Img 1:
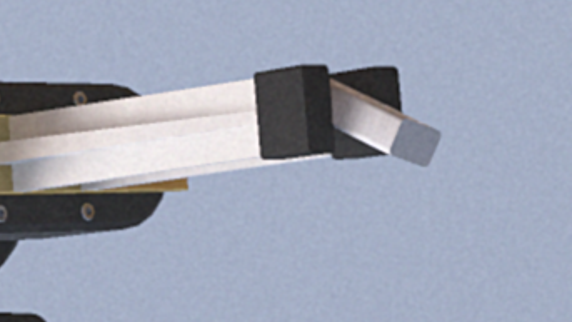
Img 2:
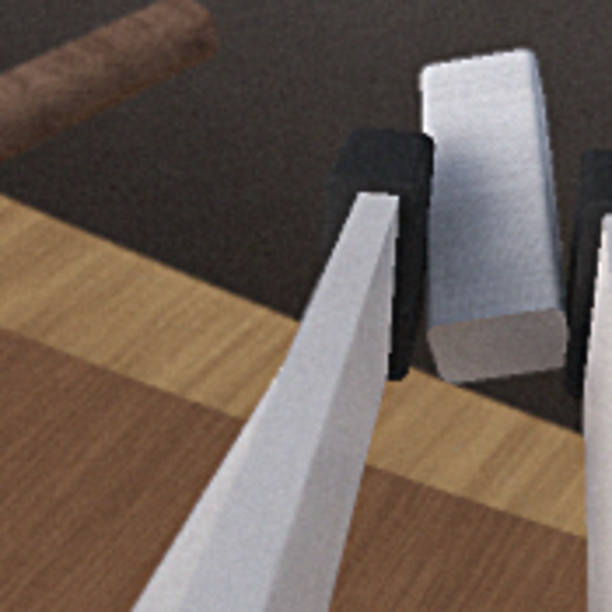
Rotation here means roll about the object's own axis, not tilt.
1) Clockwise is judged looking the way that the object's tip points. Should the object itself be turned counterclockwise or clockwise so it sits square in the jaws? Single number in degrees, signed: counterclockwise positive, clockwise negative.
-13
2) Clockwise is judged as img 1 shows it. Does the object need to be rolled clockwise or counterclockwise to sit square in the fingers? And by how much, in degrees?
counterclockwise, 13 degrees
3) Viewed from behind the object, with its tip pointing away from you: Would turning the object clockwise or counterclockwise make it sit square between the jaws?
clockwise
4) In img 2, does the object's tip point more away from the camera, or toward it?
away
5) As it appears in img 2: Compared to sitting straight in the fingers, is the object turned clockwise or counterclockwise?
counterclockwise
